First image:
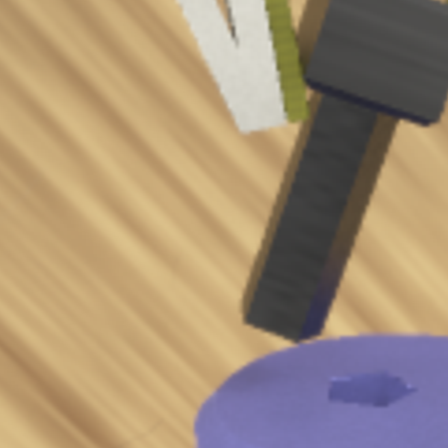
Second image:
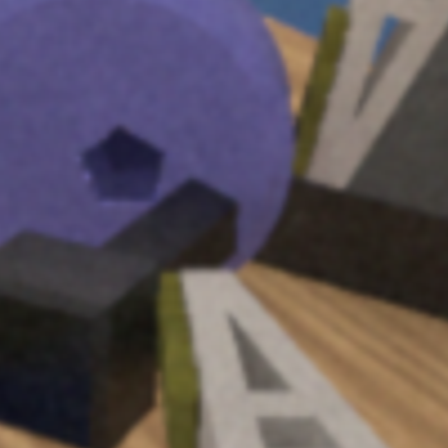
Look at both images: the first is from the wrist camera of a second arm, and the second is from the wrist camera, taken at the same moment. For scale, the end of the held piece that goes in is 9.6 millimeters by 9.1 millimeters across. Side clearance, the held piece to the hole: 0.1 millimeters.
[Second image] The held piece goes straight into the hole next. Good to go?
Not yet. Swing the held piece's tail end 20° right, pivoting on its tip. Twist it 12° clockwise, as seen from its tail end. Move the held piece 9.8 mm left and 0.5 mm closer to the camera. Then push it straight in.
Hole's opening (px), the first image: (369, 388)
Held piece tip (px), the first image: (277, 323)
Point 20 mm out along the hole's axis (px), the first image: (368, 210)
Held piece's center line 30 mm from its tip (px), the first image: (371, 57)
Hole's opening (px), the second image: (123, 169)
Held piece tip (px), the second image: (203, 220)
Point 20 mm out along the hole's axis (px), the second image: (100, 245)
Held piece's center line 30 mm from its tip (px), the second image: (71, 331)
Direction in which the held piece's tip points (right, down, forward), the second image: [0.48, -0.19, 0.86]
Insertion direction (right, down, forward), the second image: [0.15, -0.26, 0.95]
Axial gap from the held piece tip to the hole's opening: 7.5 mm
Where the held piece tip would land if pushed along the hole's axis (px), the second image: (206, 192)
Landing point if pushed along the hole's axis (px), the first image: (279, 388)
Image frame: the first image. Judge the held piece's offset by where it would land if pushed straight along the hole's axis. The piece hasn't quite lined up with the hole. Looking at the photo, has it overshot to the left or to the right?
It has overshot to the left.
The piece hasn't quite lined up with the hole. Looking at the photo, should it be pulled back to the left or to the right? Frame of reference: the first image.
It should be pulled back to the right.
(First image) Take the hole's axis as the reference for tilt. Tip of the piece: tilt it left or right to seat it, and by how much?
Right by 20°
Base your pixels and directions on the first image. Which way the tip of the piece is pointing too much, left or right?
It points too much to the left.
